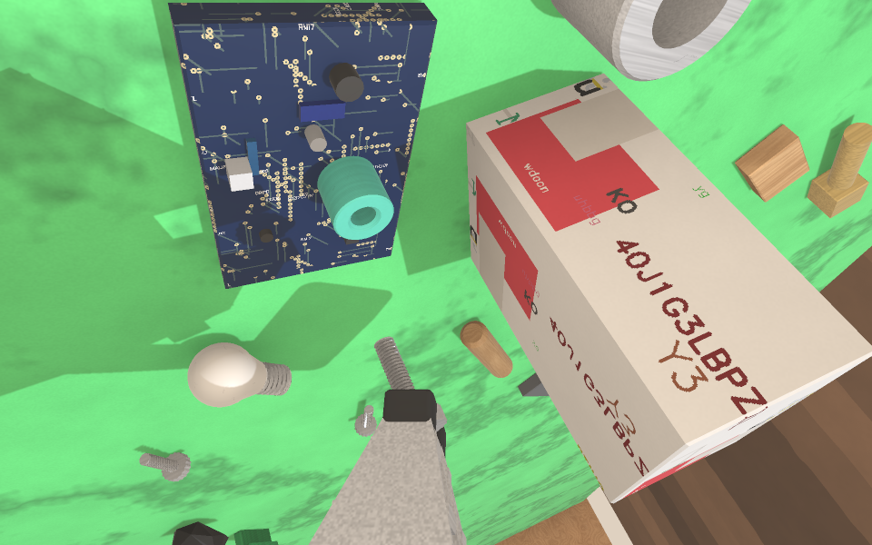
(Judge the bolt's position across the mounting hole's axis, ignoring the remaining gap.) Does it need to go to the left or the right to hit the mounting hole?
right

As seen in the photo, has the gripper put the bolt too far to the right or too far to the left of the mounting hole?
It has put it too far to the left.

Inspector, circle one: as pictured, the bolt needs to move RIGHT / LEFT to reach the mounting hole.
Right

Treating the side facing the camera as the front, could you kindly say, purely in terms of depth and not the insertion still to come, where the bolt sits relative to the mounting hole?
Behind it

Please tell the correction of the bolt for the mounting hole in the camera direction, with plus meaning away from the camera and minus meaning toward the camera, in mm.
-11.0 mm
